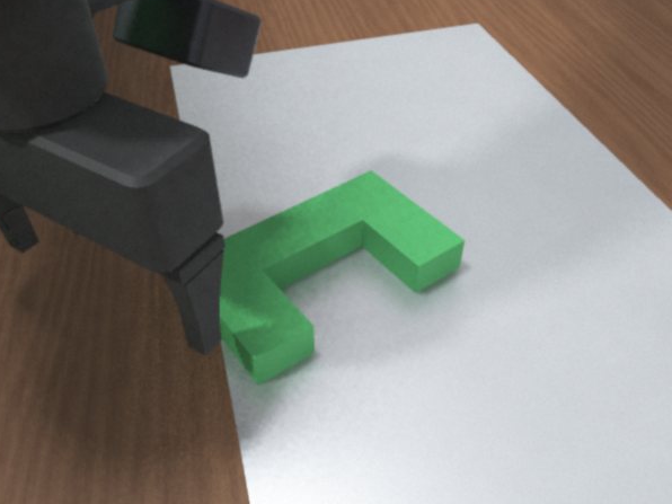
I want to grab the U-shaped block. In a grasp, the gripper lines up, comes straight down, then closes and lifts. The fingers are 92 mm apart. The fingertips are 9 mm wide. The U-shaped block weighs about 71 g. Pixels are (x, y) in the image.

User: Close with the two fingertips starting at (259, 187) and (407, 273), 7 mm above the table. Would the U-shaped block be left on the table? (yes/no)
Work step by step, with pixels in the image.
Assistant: Way in: a finger hits the U-shaped block at (409, 259).
Answer: yes
